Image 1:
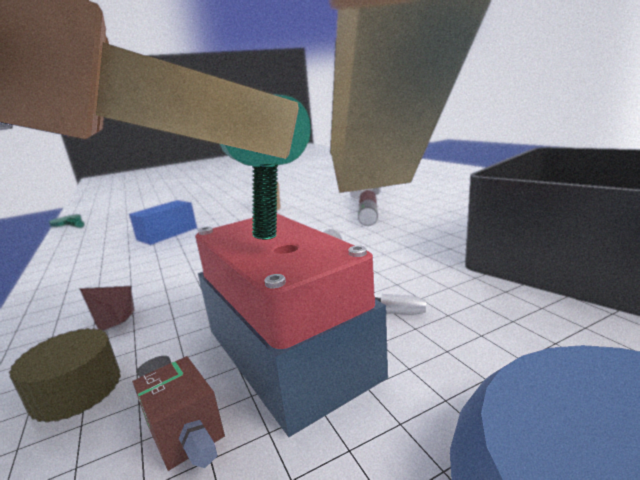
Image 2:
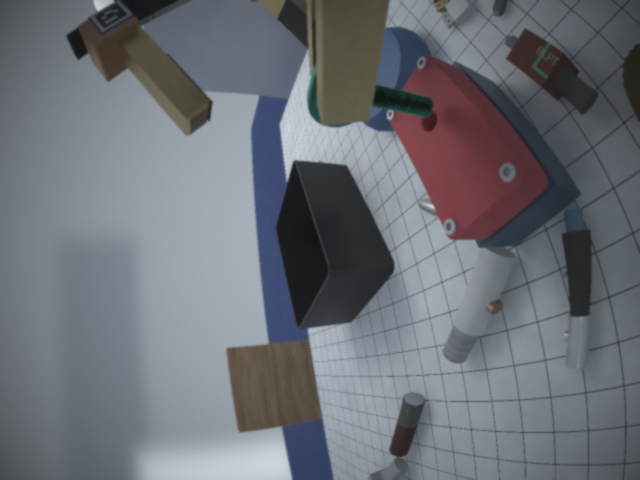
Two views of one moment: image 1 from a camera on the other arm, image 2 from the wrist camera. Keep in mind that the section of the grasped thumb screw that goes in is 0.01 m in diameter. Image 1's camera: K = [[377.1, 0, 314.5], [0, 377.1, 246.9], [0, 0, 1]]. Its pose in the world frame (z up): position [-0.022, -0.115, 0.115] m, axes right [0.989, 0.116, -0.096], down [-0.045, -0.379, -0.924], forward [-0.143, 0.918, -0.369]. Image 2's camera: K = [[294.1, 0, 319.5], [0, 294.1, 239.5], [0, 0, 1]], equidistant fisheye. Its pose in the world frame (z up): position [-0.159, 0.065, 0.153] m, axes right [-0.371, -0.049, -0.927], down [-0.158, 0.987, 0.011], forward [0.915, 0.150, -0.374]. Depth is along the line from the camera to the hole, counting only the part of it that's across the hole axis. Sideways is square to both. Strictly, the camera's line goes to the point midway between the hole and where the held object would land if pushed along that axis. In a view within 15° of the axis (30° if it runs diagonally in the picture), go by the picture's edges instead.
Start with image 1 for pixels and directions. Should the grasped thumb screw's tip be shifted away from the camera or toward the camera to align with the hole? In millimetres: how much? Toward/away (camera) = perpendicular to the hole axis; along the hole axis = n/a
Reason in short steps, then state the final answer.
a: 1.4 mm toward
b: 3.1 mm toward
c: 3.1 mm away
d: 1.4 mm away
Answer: Image 1: leading end at (264, 235), hole at (285, 248)
Image 2: leading end at (427, 107), hole at (428, 120)
Let g be the gap along the axis, d the offset away from image 1's camera, and s the offset to the right in image 1
s ≈ -7.8 mm
In image 1 it looks 6.1 mm out along the axis: 0.93 g + 0.36 d + 0.01 s = 6.1
In image 2 it looks -5.7 mm across the axis (down is positive): 0.81 d + 0.59 s = -5.7
Solving: g = 7.2 mm, d = -1.4 mm
=> d
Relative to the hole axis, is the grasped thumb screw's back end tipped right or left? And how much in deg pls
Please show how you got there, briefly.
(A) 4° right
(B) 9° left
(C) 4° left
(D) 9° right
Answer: Leading end at (264, 235)
30 mm back along its center line: (265, 159)
If it were straight, that would be at (252, 159)
The difference has a component of 12.6 px right
At about 2.73 px/mm, that's 12.6 / 2.73 = 4.6 mm
Its back end leans asin(4.6 / 30) = 9° that way, so its leading end points left
=> D
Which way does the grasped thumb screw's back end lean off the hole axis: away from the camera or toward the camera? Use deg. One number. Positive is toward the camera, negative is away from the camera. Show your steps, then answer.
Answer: If it were straight, the grasped thumb screw would be seen about 71° from end-on
It's seen about 69° from end-on
Its back end leans 71 - 69 = 2° toward the camera, so its leading end points away from the camera
=> 2
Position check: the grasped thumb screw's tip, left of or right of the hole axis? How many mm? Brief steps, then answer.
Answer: Leading end at (264, 235), hole at (285, 248)
Gap along the axis ≈ 7.2 mm
Pushed straight in, it lands at (267, 252)
Its miss has a component of 19.1 px left
Scale that way ≈ 2.46 px/mm
Offset = 19.1 / 2.46 = 7.8 mm
=> left, 7.8 mm
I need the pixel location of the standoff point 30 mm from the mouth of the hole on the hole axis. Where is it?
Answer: (275, 175)
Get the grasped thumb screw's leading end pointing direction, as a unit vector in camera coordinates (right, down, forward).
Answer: [-0.06, 0.92, 0.39]
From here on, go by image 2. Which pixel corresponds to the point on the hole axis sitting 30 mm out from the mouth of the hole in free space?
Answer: (375, 106)
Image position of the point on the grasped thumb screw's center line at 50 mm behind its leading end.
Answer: (315, 87)
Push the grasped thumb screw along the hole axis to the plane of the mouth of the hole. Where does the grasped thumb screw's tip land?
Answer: (439, 111)
